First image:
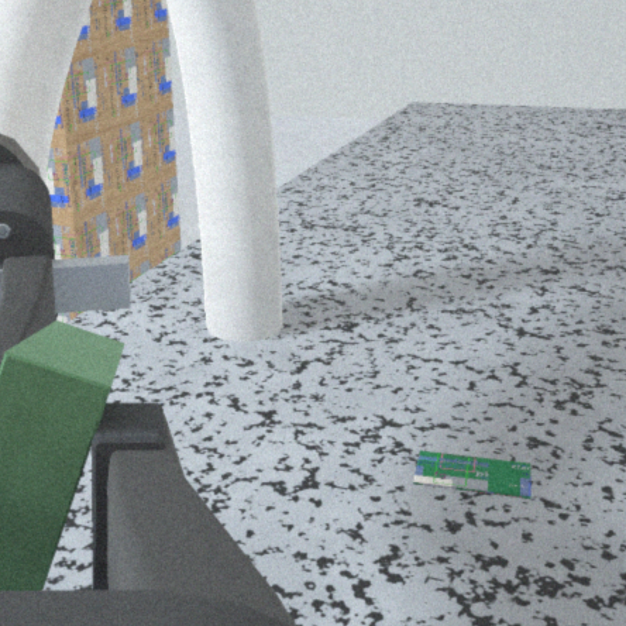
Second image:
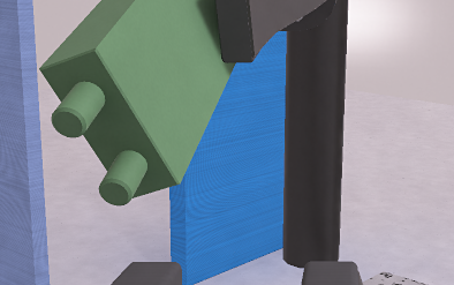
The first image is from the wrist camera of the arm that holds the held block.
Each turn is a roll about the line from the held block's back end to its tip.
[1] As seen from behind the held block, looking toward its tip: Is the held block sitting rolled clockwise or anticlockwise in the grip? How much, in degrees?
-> 18.6° clockwise
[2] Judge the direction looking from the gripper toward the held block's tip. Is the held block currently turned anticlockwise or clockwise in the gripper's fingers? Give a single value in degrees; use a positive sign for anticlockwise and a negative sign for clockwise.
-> -18.6
